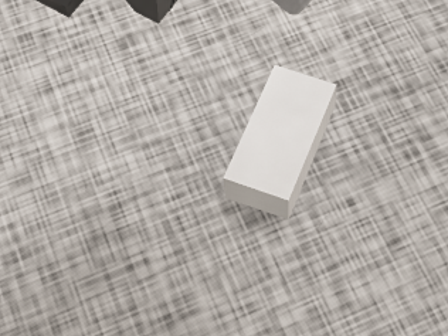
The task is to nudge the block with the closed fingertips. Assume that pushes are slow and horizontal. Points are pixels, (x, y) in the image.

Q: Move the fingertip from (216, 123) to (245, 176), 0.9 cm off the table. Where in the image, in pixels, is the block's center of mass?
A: (281, 140)

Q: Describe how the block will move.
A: It slides, and turns counterclockwise by about 25° (seen from above).
